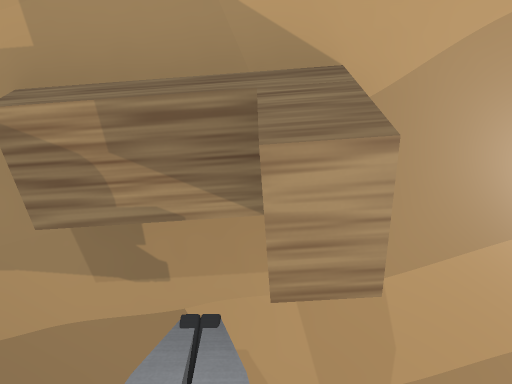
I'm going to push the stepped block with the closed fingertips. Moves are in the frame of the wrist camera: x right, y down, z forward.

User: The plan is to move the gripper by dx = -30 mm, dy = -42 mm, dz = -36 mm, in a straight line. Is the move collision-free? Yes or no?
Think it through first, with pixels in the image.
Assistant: Path of the gripper's tip: (201, 322) to (26, 171)
Height above the table: 14 mm to 24 mm
Nothing is in the way.
Answer: Yes

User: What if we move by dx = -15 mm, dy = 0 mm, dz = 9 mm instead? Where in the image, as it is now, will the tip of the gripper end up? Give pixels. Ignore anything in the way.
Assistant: (156, 313)
